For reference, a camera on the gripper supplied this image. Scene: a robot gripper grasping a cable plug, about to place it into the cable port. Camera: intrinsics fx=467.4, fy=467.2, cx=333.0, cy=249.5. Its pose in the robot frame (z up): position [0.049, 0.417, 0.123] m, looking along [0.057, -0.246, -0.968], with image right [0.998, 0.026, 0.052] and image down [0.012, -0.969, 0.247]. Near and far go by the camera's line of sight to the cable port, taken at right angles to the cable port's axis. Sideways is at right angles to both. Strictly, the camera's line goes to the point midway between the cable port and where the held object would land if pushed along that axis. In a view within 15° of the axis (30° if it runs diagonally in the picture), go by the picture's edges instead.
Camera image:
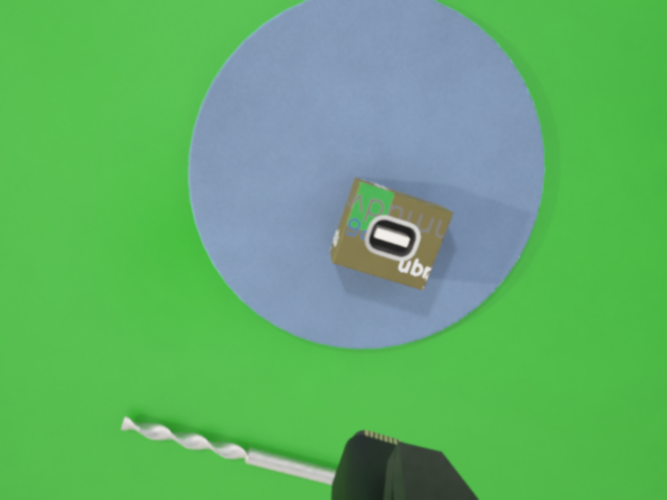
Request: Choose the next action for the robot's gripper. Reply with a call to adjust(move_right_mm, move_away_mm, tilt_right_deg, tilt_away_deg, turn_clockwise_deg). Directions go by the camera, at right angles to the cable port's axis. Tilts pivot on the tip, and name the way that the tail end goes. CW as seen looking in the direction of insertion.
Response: adjust(18.9, -26.5, 4, 5, 1)
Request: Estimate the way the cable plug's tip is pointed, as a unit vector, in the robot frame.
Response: [0.09, -0.05, -0.99]
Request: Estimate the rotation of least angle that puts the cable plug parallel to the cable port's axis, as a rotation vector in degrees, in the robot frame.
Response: [3, 5, 0]
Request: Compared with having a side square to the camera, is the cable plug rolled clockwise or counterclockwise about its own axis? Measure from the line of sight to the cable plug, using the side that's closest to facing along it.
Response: Clockwise
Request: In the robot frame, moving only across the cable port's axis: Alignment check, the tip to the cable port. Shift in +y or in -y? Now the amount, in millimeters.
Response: +y, 31.8 mm
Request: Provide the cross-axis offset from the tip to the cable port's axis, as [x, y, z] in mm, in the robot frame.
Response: [7.2, 31.8, 0.0]
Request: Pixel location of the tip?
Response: (377, 450)
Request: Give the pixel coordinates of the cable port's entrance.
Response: (392, 238)
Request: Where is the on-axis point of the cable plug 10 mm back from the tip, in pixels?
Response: (380, 488)
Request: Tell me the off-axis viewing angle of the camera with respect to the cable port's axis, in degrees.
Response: 16 degrees
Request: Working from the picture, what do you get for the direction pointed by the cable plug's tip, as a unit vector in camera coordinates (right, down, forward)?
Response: [0.04, -0.19, 0.98]
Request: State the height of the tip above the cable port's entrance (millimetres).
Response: 34.9 mm
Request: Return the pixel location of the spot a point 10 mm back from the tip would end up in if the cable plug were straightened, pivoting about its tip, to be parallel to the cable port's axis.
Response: (385, 491)
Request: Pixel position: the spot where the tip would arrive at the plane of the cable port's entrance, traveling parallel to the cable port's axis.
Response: (357, 359)
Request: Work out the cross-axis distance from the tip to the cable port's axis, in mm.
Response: 32.6 mm
